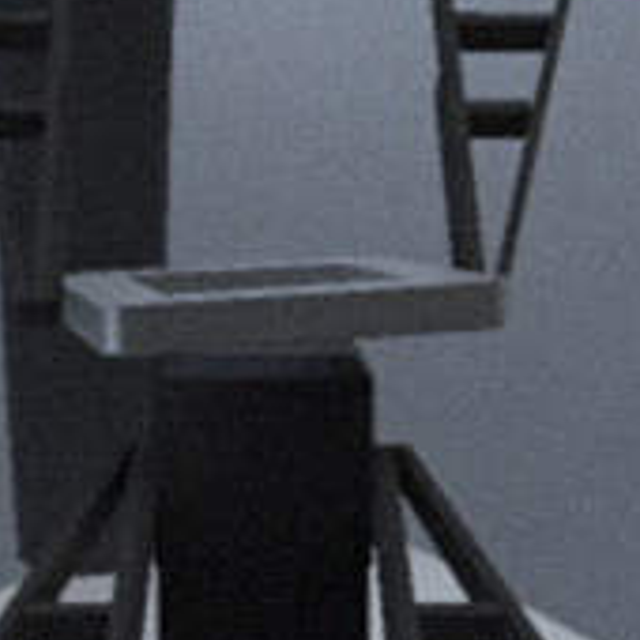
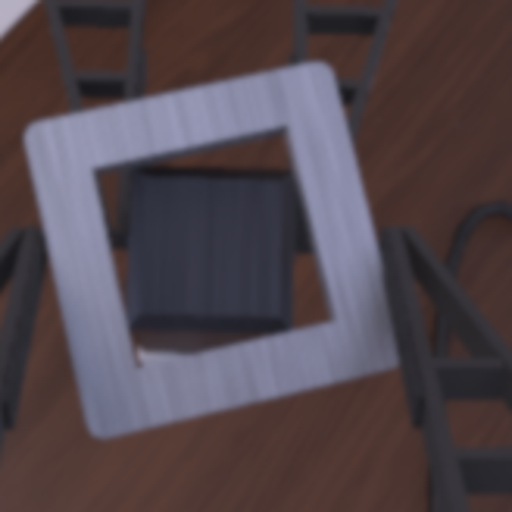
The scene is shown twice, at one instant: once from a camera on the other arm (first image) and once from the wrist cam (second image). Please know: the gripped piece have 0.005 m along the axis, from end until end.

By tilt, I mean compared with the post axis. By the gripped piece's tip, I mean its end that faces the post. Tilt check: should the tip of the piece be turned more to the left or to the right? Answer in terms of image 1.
left
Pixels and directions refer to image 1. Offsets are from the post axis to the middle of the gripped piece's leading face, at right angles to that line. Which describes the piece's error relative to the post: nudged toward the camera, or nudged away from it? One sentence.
It's nudged away from the camera.
